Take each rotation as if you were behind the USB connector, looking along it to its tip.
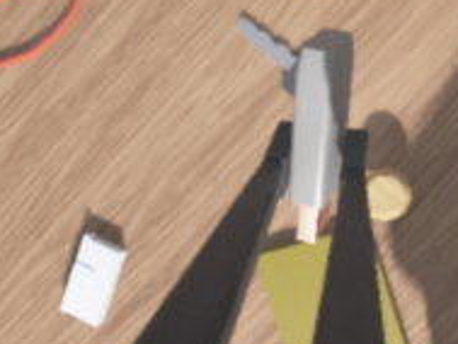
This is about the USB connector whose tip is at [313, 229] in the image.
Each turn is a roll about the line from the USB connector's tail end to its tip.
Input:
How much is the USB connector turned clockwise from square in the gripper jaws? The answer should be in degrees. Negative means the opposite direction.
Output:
13
